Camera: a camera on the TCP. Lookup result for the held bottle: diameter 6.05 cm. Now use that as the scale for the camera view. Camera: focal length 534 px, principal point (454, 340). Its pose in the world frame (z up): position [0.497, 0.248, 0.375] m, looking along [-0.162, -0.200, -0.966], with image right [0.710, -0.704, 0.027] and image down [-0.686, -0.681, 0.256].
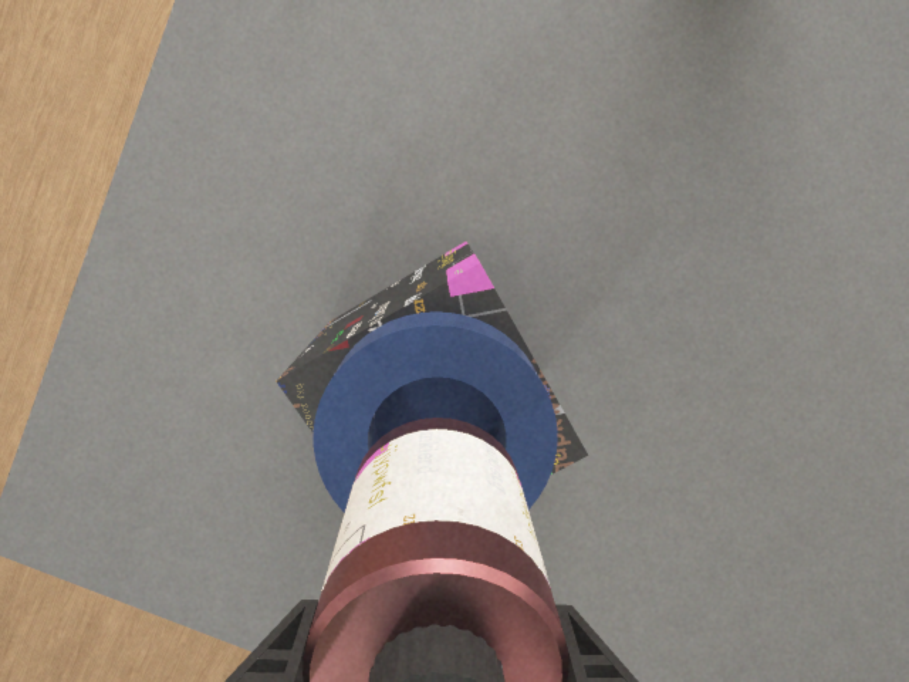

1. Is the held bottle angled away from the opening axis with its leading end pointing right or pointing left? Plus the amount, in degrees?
0°
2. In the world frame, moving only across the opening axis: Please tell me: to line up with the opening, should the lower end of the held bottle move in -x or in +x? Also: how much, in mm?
-x, 0.5 mm
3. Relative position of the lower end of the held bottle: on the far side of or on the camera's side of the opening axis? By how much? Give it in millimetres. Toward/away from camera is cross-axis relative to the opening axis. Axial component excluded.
camera's side, 0.5 mm
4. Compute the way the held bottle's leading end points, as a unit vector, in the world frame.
[0.00, 0.00, -1.00]
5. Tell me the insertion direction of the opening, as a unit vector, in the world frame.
[0.00, 0.00, -1.00]
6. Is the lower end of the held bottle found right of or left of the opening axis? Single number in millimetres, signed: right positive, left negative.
0.2
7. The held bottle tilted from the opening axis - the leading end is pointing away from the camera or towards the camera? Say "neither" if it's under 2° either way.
neither
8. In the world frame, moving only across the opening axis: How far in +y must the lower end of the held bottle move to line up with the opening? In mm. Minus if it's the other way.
-0.2
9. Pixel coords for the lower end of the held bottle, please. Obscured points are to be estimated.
(437, 491)
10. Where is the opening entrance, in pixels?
(437, 443)
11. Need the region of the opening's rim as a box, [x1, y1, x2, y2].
[367, 377, 506, 504]
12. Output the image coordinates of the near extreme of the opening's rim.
(437, 377)
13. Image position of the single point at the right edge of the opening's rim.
(506, 443)
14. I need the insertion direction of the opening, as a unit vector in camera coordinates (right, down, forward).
[-0.03, -0.26, 0.97]
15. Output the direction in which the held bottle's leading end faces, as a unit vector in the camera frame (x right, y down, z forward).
[-0.03, -0.26, 0.97]
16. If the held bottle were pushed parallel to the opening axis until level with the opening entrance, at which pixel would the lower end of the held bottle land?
(437, 442)
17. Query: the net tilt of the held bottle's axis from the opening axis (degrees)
0°
